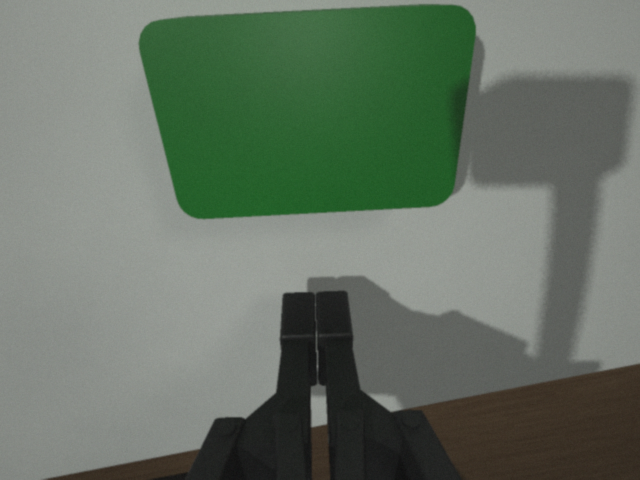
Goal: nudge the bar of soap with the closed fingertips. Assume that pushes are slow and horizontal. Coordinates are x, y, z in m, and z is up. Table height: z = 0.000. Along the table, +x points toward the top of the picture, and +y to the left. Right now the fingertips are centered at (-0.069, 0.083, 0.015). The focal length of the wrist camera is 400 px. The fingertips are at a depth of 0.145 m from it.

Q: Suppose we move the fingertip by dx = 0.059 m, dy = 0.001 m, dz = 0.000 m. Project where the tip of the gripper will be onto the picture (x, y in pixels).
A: (311, 159)

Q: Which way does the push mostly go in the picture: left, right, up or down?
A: up

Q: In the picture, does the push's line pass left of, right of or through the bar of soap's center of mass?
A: Through it

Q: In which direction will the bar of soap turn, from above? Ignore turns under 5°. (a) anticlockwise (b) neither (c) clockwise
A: b

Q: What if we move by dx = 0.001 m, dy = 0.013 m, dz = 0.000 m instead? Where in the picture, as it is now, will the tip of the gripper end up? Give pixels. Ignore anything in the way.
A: (279, 316)
